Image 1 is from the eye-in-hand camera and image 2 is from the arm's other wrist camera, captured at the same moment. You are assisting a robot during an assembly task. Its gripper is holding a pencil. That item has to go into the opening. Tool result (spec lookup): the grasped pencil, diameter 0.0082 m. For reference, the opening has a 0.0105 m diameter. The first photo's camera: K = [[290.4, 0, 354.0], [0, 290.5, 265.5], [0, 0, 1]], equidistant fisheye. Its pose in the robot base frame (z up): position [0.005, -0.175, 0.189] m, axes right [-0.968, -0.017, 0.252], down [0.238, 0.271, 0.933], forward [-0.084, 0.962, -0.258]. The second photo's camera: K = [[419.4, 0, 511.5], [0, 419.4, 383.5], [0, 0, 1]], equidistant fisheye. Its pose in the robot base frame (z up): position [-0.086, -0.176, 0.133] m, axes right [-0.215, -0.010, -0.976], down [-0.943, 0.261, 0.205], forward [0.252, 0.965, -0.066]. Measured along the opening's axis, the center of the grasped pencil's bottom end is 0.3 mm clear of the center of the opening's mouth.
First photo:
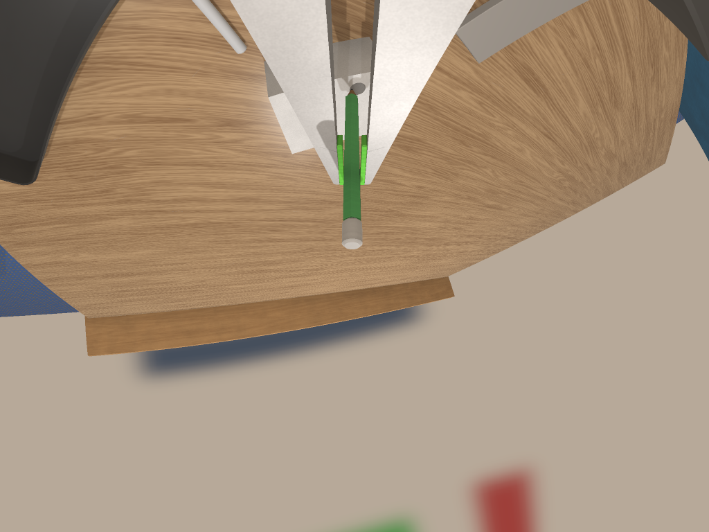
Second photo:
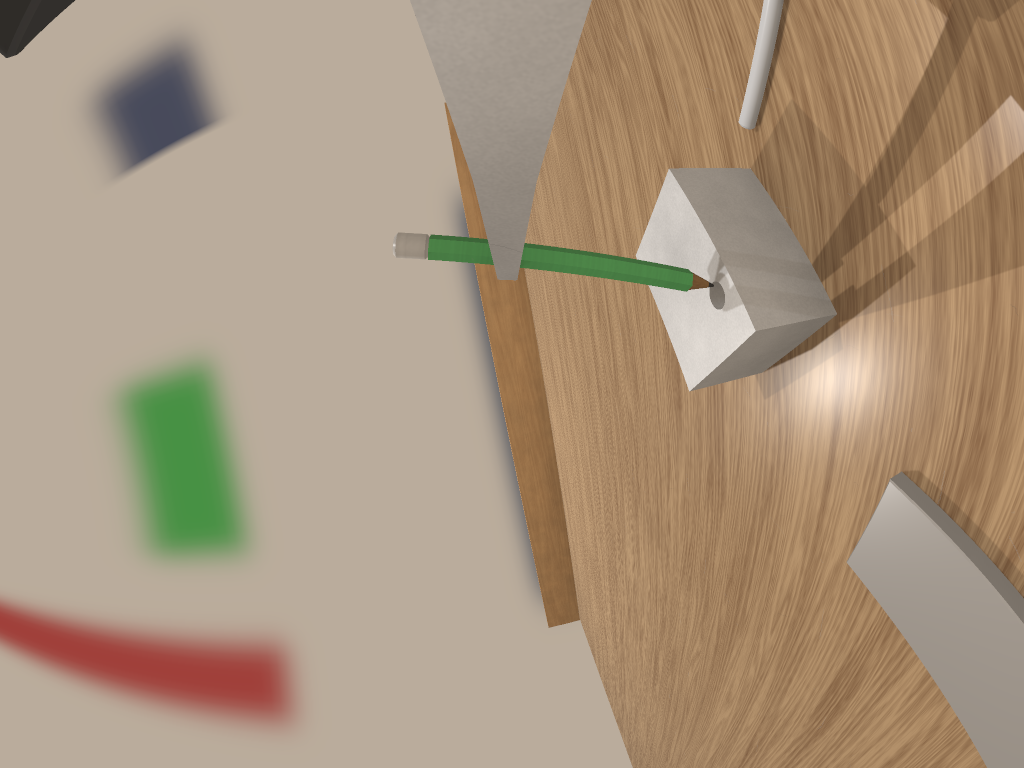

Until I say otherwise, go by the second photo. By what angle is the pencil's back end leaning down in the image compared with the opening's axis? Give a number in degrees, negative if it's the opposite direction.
-16
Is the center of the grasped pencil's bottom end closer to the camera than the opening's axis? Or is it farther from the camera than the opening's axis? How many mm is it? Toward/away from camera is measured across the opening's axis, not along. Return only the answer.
0.9 mm farther
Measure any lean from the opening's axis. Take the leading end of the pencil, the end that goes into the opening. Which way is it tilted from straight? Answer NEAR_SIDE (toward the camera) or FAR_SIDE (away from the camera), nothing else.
FAR_SIDE
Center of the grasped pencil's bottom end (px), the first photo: (351, 89)
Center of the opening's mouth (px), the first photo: (357, 88)
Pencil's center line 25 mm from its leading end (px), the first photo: (351, 111)
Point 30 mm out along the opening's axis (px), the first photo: (371, 120)
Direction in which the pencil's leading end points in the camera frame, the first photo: [-0.01, -0.92, 0.40]
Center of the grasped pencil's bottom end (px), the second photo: (713, 285)
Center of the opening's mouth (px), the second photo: (717, 295)
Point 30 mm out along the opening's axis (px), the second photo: (645, 307)
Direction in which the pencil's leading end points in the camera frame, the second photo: [0.99, 0.07, 0.13]
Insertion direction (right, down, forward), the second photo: [0.98, -0.21, 0.07]
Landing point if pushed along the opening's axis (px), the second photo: (714, 285)
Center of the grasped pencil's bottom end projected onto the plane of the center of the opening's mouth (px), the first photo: (351, 89)
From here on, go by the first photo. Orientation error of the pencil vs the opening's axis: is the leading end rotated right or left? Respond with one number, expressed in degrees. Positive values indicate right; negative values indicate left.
11
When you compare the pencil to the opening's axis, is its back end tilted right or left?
Left
